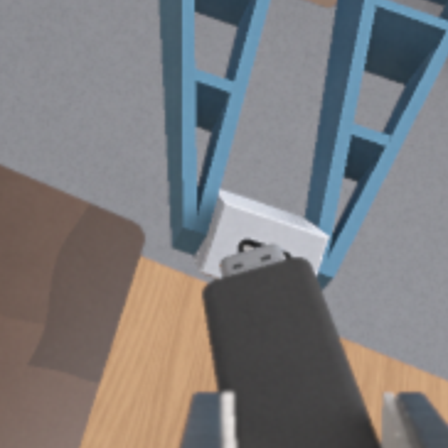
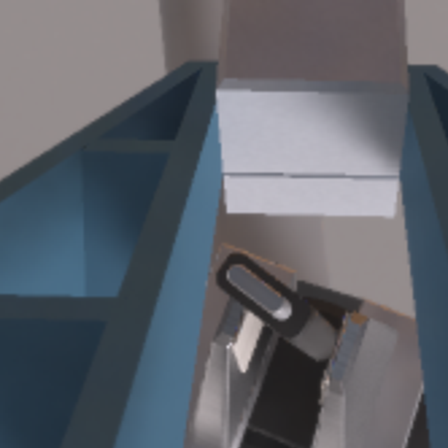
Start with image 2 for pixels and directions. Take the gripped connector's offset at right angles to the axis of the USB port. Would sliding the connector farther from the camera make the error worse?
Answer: No
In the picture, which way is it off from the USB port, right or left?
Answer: left
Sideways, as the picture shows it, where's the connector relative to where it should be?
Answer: Too far left
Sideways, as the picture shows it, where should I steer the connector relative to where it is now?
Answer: Further right
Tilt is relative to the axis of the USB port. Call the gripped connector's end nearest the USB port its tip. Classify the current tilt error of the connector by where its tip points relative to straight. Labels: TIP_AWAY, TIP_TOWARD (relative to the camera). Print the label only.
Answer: TIP_TOWARD
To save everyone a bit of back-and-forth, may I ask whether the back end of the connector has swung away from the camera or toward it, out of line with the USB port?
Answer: Away
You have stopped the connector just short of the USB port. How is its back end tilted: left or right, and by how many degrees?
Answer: Right, 7°
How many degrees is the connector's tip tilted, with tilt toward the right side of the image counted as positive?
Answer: -7°
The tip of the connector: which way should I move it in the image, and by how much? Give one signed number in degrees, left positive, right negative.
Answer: -7°
